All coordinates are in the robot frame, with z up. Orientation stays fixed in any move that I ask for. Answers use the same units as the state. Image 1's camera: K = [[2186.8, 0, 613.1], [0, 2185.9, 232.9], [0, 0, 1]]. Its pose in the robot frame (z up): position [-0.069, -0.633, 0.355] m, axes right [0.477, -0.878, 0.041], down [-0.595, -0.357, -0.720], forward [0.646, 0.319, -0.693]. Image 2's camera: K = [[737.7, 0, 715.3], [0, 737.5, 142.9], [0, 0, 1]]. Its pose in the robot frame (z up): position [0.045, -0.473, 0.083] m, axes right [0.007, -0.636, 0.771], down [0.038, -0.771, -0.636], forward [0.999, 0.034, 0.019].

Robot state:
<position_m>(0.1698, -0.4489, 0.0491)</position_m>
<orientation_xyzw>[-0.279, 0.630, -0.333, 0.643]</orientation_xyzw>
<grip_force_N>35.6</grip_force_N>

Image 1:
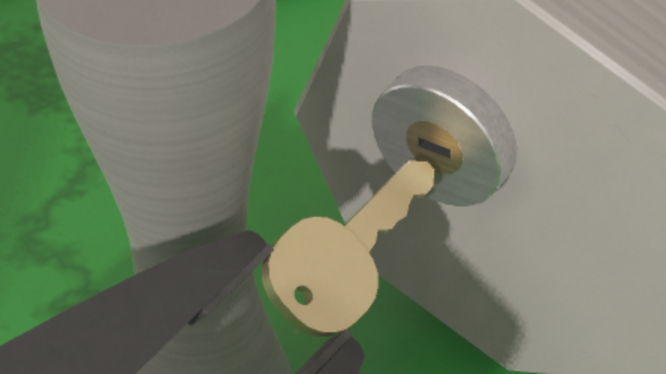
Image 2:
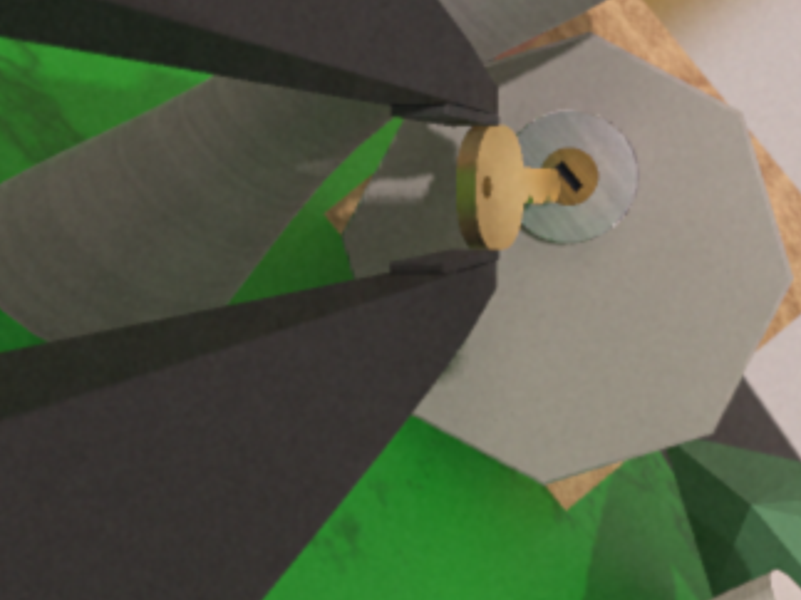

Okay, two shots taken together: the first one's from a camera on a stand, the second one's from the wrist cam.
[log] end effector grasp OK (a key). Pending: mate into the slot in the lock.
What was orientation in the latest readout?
[-0.279, 0.630, -0.333, 0.643]
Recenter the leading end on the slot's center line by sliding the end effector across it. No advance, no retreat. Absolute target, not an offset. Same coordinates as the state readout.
(0.1698, -0.4490, 0.0526)
